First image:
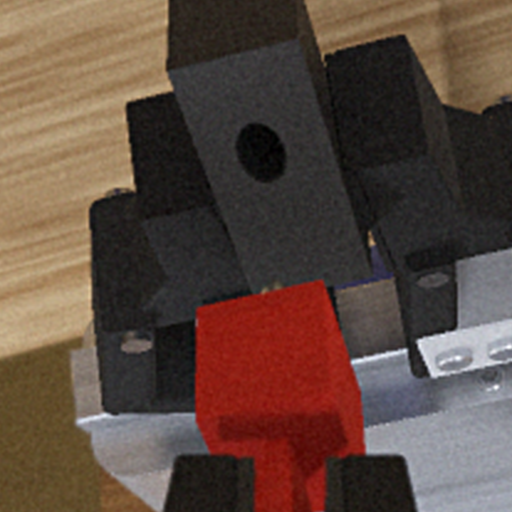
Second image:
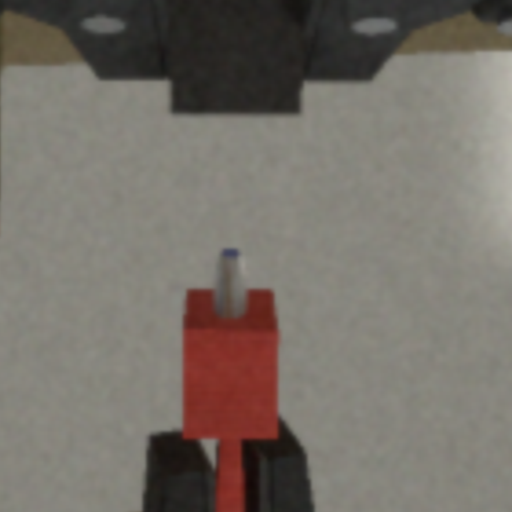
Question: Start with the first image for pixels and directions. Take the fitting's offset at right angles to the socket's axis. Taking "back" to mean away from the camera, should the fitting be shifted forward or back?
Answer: forward

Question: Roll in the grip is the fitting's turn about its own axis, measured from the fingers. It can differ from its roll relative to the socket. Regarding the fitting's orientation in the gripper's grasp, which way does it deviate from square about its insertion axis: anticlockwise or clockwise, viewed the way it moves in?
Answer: Anticlockwise

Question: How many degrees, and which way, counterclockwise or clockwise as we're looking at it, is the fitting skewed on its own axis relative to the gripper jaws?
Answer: 15 degrees counterclockwise

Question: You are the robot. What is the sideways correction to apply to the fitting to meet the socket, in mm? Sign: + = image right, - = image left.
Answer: -1 mm

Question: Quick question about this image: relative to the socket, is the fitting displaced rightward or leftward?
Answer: It's displaced rightward.
